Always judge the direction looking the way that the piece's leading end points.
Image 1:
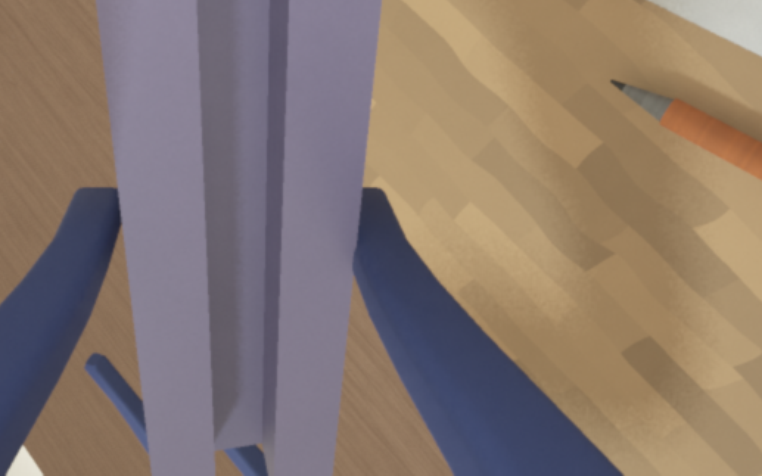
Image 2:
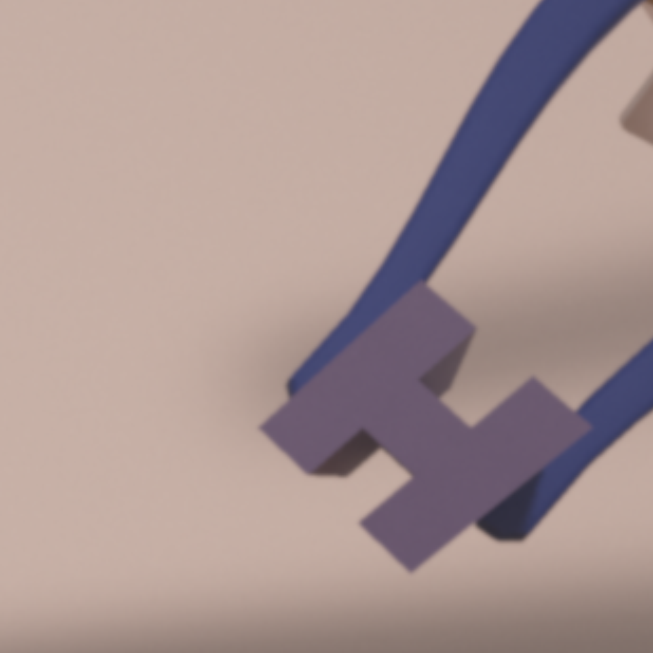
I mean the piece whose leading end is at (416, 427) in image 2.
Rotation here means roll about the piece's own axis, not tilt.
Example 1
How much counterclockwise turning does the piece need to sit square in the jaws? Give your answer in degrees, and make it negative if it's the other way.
-9.1
